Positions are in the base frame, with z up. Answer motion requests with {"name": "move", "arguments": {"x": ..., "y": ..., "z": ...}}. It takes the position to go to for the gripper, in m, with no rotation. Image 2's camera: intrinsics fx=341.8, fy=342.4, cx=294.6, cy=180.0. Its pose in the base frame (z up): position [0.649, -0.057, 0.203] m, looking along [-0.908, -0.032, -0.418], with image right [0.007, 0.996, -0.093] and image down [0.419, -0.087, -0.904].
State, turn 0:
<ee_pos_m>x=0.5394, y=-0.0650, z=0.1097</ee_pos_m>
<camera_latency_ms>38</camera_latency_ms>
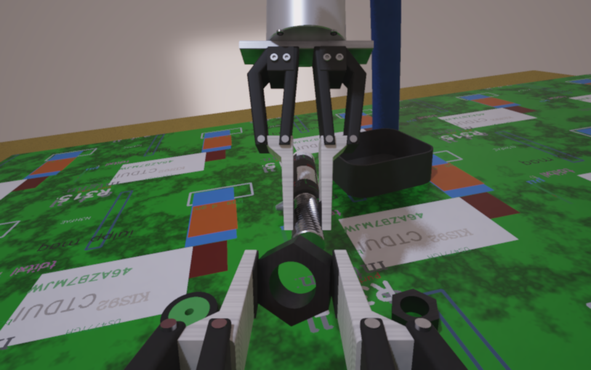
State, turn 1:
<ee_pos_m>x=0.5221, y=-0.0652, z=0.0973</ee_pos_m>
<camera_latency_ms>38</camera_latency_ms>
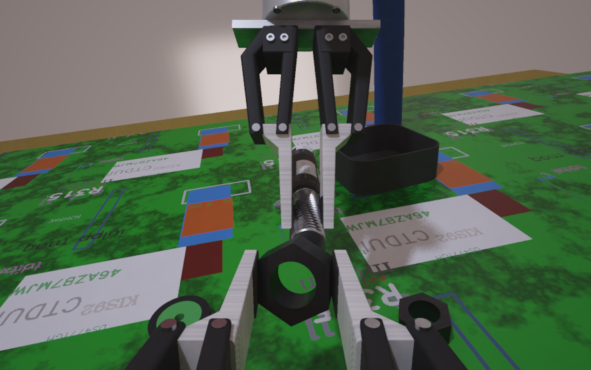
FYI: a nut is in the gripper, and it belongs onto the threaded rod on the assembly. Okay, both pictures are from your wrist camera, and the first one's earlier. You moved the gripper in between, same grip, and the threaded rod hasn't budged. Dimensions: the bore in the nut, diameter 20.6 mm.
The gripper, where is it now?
x=0.5221, y=-0.0652, z=0.0973
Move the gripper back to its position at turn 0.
{"name": "move", "arguments": {"x": 0.5394, "y": -0.0650, "z": 0.1097}}
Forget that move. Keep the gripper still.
{"name": "move", "arguments": {"x": 0.5221, "y": -0.0652, "z": 0.0973}}
